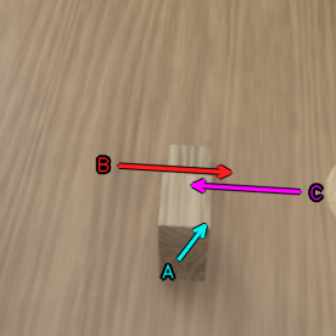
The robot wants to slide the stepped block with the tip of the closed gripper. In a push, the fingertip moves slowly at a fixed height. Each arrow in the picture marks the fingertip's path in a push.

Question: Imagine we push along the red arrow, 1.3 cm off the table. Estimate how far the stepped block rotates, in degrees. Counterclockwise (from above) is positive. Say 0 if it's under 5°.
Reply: -45
